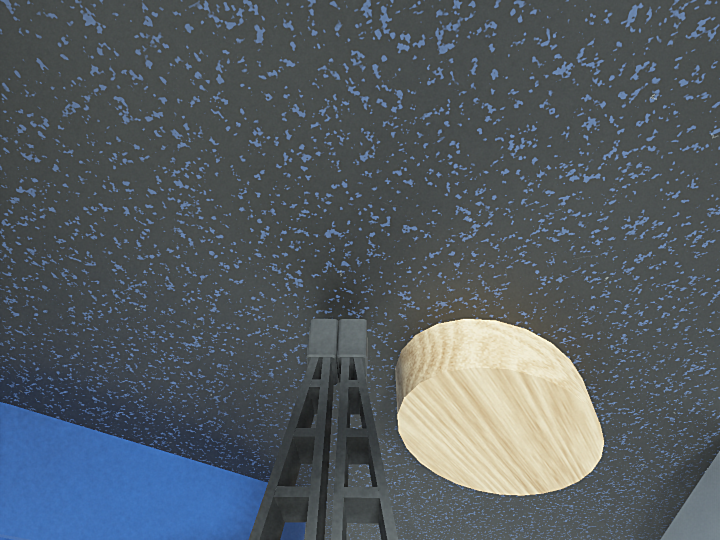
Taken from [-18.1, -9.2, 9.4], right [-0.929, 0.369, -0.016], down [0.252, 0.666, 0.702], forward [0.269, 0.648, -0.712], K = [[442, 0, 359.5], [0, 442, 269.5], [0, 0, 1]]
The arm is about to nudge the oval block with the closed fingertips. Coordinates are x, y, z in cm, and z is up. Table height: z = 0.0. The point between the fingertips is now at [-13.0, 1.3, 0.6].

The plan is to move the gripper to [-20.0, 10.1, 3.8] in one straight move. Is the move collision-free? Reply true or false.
false

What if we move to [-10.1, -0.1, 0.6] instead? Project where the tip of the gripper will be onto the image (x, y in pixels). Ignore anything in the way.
[237, 327]
